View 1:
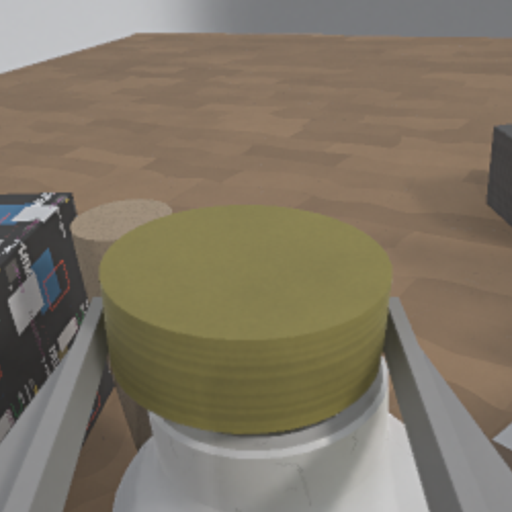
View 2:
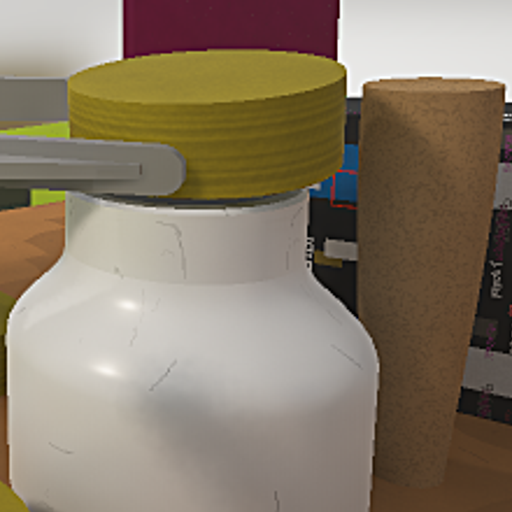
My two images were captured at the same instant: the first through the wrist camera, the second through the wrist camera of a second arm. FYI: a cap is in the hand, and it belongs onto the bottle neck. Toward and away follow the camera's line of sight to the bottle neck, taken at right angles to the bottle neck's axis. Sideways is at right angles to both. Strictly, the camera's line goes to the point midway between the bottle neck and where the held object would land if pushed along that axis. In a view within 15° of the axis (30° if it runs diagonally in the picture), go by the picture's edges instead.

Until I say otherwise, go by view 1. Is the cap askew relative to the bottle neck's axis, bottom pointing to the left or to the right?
left

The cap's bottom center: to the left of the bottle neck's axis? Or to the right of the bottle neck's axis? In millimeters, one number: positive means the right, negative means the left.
-4

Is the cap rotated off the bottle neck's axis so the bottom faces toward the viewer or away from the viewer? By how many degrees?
1 degree away

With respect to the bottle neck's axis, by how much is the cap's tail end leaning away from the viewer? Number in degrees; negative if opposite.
-1

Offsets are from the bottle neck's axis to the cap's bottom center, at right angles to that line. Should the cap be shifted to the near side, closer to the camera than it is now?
Yes

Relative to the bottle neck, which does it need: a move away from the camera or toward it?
toward
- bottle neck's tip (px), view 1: (265, 370)
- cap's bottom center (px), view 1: (245, 345)
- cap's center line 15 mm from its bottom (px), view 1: (245, 284)
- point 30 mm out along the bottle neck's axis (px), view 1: (252, 243)
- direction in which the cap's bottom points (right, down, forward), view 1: [0.00, 0.84, 0.54]
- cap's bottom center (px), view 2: (198, 159)
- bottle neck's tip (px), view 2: (180, 181)
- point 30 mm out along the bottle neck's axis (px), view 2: (183, 53)
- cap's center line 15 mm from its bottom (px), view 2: (198, 96)
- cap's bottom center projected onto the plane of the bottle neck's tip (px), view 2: (198, 179)
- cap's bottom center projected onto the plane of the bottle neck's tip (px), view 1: (247, 364)

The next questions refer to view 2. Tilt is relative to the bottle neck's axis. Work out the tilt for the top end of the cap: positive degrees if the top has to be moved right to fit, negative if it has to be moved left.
+2°

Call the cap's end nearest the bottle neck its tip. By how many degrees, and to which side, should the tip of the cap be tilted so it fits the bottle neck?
2° to the left
